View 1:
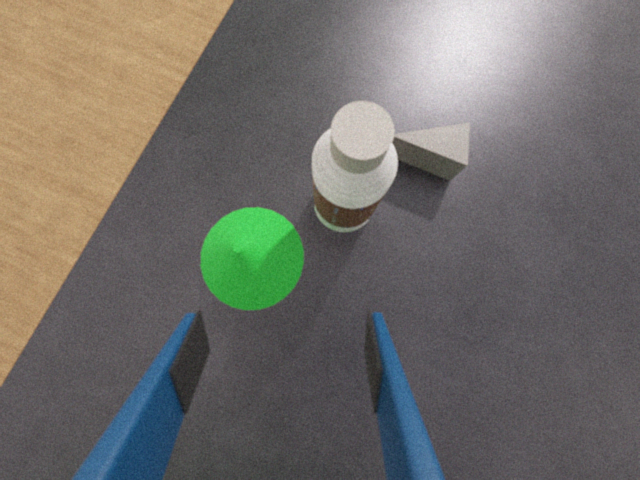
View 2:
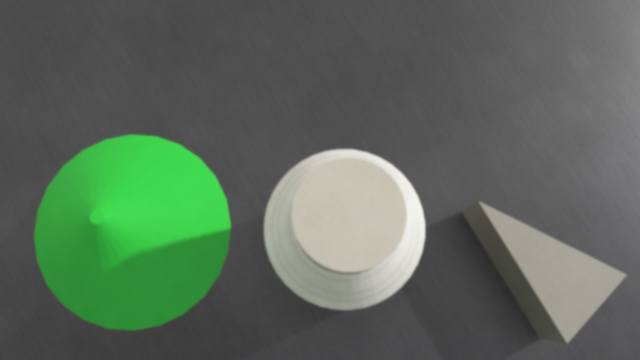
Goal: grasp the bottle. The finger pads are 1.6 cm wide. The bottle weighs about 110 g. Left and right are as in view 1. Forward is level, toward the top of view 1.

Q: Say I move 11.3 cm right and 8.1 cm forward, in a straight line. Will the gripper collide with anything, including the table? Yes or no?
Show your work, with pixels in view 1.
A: Path of the gripper's tip: (285, 330) to (624, 82)
Height above the table: 14.6 cm to 14.6 cm
Nothing is in the way.
Answer: No
